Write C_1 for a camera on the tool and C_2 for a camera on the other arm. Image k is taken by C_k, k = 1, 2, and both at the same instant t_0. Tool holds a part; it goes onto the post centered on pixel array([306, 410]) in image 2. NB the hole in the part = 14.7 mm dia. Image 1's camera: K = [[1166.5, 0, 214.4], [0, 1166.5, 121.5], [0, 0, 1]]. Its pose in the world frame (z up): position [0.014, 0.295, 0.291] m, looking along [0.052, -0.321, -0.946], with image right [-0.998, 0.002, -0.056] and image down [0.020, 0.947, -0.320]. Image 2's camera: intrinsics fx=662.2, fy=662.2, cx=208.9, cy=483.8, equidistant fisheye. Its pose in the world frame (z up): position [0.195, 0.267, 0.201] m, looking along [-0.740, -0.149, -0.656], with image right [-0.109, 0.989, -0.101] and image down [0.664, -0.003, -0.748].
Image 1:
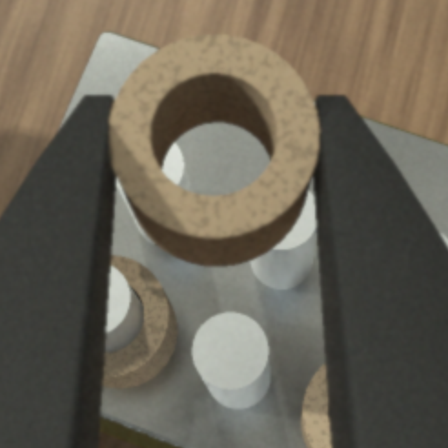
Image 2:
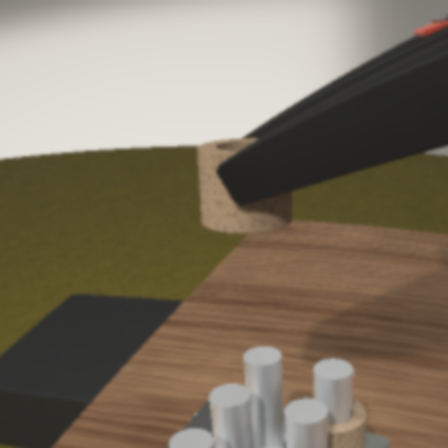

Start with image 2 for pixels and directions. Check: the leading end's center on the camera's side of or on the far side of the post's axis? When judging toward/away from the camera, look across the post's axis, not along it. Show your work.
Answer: Leading end at (246, 220), post at (306, 410)
Gap along the axis ≈ 63.1 mm
Pushed straight on, it lands at (261, 409)
Its miss has a component of 3.1 px away from the camera
Scale that way ≈ 1.81 px/mm
Offset = 3.1 / 1.81 = 1.7 mm
So: far side
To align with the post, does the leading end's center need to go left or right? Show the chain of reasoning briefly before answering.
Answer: Leading end at (246, 220), post at (306, 410)
Gap along the axis ≈ 63.1 mm
Pushed straight on, it lands at (261, 409)
Its miss has a component of 45.2 px left
Scale that way ≈ 3.14 px/mm
Offset = 45.2 / 3.14 = 14.4 mm
So: right
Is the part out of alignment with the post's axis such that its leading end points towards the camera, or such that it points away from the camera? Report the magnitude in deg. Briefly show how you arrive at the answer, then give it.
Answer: If it were straight, the part would be seen about 71° from end-on
It's seen about 73° from end-on
Its top leans 73 - 71 = 2° away from the camera, so its leading end points towards the camera
So: towards, 2°
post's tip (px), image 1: (230, 350)
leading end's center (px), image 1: (217, 176)
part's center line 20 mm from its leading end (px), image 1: (213, 135)
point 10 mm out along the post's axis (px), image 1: (227, 342)
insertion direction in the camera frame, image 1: [0.06, 0.32, 0.95]
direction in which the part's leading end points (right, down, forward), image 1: [0.02, 0.28, 0.96]
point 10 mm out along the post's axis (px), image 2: (305, 384)
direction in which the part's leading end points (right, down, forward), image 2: [0.05, 0.77, 0.64]
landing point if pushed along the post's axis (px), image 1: (235, 271)
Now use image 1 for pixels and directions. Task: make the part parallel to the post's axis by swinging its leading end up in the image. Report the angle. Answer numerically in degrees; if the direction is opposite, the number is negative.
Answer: -2
